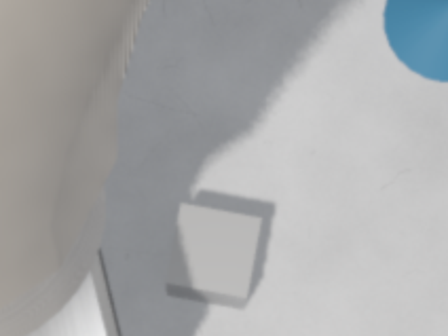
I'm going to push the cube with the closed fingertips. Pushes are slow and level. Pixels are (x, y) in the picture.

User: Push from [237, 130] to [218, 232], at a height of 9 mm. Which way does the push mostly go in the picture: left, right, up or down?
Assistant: down

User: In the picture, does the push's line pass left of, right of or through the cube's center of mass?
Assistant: Through it

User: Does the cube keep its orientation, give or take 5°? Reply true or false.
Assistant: true
